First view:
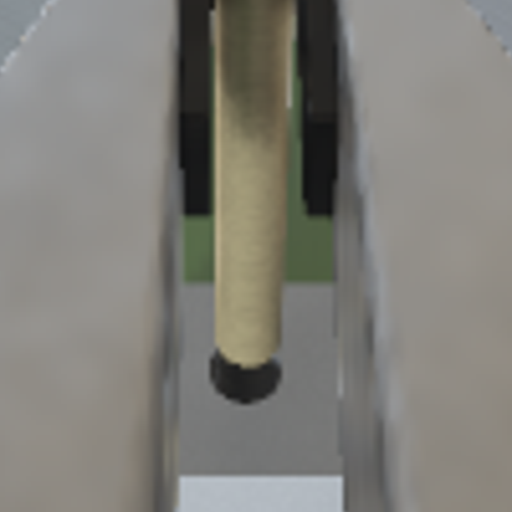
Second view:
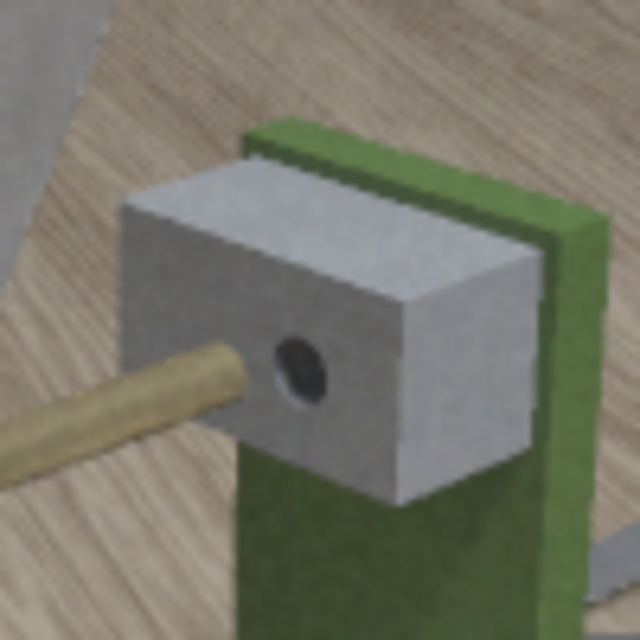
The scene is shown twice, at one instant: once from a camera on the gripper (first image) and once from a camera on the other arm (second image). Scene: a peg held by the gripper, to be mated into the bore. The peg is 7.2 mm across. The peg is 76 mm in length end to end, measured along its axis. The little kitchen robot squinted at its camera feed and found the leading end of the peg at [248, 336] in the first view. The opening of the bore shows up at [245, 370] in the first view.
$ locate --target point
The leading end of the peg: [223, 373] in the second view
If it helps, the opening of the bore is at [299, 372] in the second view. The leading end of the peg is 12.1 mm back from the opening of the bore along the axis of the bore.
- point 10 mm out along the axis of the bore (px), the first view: [246, 321]
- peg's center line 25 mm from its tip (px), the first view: [250, 196]
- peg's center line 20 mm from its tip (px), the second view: [89, 423]
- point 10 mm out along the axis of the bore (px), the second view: [237, 396]
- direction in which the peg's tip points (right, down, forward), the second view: [0.74, -0.27, 0.61]
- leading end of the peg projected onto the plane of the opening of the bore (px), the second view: [299, 344]
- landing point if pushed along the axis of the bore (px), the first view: [247, 396]
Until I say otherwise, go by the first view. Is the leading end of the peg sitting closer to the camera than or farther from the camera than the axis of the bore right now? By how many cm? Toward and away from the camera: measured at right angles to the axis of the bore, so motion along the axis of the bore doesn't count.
0.3 cm closer
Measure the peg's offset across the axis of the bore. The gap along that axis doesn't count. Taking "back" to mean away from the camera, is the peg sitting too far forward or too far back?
too far forward
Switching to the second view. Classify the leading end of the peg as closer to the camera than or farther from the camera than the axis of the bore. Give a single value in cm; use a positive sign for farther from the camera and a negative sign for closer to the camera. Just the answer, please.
-0.2
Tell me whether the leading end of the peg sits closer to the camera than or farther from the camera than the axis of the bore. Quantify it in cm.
0.2 cm closer
